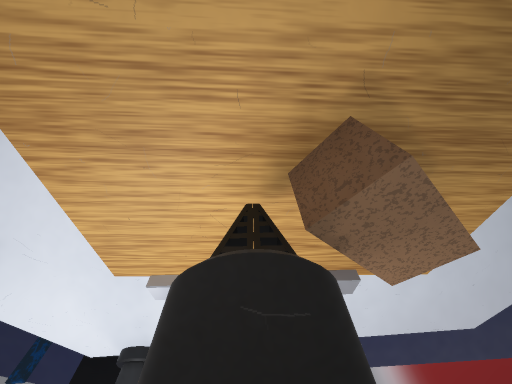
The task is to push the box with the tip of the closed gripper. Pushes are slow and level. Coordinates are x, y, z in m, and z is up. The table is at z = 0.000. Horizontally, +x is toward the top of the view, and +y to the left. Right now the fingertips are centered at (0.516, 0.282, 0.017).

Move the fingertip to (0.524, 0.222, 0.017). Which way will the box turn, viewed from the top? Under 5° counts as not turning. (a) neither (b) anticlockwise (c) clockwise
c

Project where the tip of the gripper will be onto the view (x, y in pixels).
(341, 201)

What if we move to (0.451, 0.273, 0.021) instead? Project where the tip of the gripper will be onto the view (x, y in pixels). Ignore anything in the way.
(264, 268)

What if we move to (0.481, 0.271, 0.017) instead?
(267, 242)

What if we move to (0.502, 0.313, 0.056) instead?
(200, 277)
